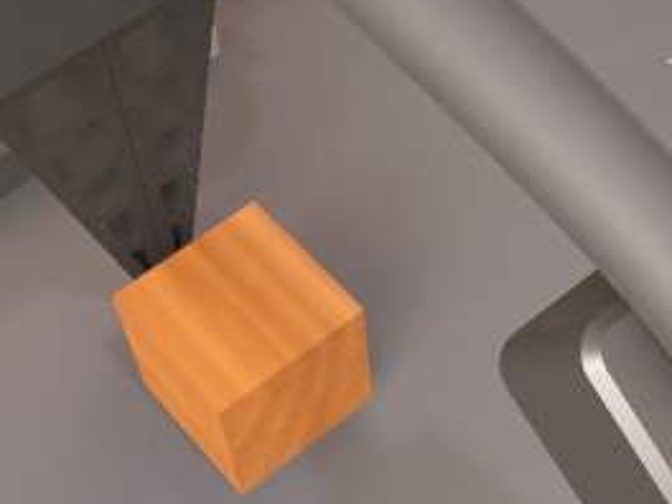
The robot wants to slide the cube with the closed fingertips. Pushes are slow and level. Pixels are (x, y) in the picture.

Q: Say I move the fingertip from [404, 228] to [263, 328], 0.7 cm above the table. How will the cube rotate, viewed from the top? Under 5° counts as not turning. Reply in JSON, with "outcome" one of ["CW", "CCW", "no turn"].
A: {"outcome": "CCW"}
